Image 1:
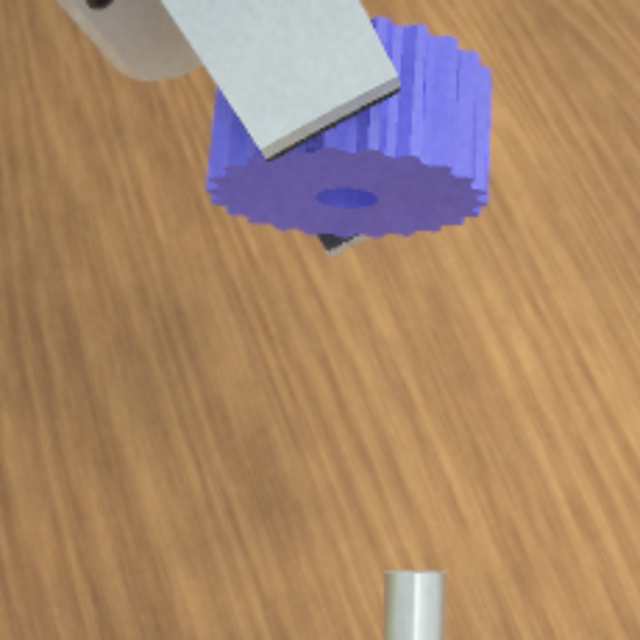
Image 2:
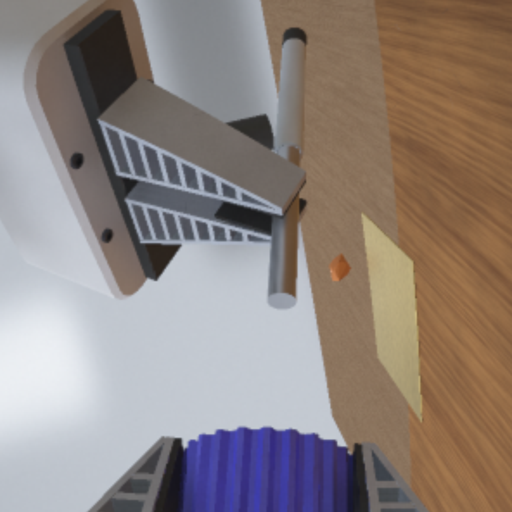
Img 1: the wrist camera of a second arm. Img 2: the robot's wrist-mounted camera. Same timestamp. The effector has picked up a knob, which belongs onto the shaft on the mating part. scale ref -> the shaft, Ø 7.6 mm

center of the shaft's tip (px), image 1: (415,571)
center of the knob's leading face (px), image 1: (347,198)
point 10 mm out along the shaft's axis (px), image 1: (418,488)
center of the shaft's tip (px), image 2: (281,301)
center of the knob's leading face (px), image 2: (268,458)
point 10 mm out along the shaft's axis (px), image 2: (280,334)
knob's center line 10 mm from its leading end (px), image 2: (266,505)
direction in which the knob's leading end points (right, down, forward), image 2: [0.03, -0.86, 0.51]
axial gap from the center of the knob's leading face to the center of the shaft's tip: 46 mm
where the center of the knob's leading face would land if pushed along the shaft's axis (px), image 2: (277,278)
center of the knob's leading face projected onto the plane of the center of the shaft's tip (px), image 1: (333,569)
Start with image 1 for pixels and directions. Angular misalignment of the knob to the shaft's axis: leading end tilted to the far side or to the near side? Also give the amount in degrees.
0 deg
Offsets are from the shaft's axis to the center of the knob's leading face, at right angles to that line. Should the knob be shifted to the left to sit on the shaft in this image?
No
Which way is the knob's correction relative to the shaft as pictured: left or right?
Right
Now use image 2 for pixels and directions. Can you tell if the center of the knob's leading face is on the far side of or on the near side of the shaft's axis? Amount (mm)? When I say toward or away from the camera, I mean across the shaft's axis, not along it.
near side, 10 mm
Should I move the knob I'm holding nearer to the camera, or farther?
I should move it farther.
